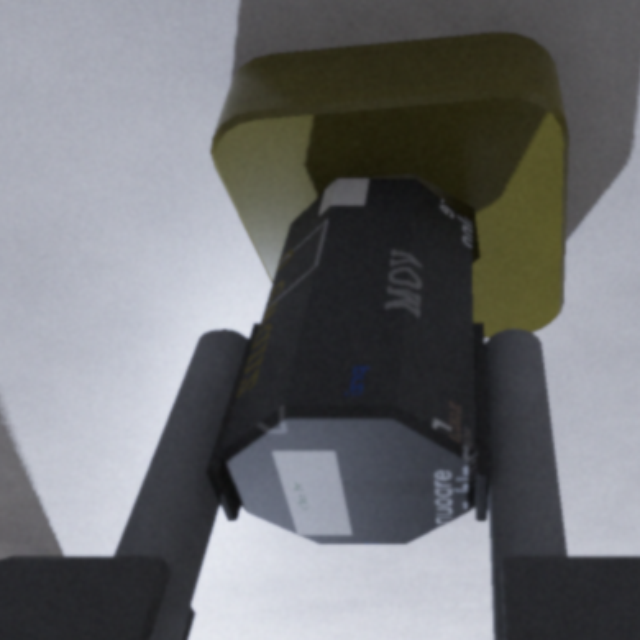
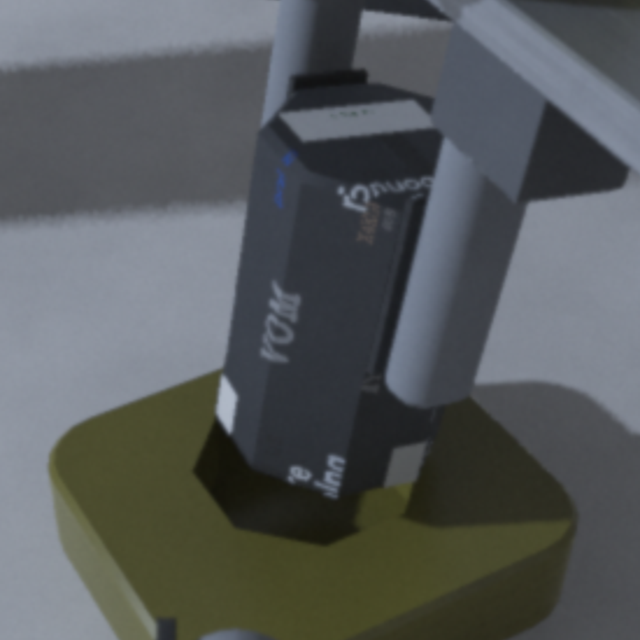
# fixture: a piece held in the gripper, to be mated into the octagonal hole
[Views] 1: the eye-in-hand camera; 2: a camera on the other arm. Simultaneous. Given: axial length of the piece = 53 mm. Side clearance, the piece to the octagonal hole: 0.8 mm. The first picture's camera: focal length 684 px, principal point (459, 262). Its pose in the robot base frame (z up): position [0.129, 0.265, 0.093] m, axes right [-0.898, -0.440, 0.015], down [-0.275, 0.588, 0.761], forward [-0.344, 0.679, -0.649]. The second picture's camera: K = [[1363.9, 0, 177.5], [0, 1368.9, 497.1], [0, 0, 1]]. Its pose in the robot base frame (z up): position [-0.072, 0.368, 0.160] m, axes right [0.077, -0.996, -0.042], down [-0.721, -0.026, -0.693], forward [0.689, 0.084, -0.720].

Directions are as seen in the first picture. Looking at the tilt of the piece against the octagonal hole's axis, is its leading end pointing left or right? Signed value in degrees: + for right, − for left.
2

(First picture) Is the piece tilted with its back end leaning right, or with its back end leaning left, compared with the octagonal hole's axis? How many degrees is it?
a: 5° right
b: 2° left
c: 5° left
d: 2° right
b

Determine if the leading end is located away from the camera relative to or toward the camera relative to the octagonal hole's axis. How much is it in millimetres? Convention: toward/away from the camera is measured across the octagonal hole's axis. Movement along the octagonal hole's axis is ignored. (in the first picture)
toward, 4 mm

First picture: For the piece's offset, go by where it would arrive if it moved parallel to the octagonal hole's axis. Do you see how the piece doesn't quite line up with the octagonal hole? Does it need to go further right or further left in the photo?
It needs to go further right.

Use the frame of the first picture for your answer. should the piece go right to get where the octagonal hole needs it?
yes

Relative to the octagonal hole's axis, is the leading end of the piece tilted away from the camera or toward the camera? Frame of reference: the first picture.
away

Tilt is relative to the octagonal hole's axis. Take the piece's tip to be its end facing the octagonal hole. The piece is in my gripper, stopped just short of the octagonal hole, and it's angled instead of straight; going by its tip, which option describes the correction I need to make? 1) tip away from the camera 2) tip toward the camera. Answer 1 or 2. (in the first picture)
2
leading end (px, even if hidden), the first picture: (384, 248)
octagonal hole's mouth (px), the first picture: (391, 240)
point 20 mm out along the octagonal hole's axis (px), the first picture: (386, 319)
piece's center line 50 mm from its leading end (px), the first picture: (355, 469)
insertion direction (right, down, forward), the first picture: [-0.02, -0.76, 0.65]
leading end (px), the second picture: (326, 427)
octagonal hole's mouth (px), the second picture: (307, 461)
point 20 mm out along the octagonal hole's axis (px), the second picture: (310, 371)
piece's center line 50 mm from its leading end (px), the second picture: (385, 156)
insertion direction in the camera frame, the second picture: [0.04, 0.69, 0.72]
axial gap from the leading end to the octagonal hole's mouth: 5 mm
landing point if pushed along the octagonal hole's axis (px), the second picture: (325, 451)
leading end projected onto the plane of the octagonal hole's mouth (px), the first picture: (385, 228)

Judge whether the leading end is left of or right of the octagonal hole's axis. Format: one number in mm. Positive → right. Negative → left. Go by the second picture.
3

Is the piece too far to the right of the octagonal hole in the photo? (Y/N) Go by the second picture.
Y
